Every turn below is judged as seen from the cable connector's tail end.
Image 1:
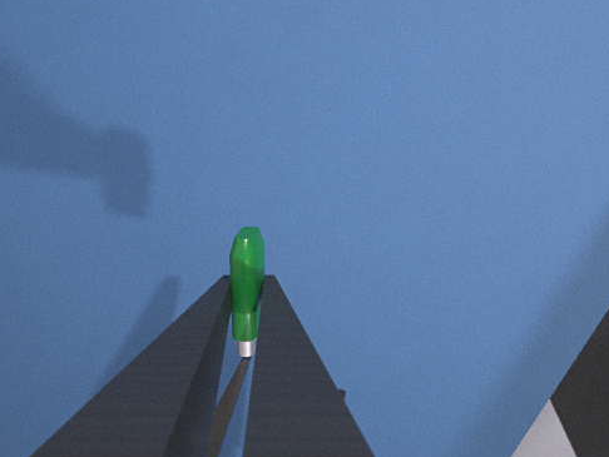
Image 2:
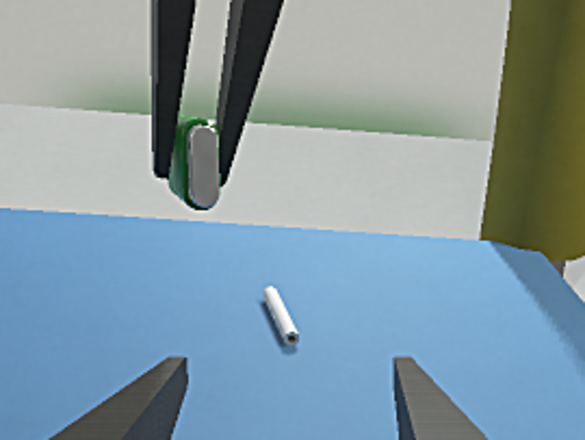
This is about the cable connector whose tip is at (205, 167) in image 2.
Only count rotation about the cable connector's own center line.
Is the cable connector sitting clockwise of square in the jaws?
yes
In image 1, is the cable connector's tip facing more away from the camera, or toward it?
away
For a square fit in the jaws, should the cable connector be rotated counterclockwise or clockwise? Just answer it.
counterclockwise
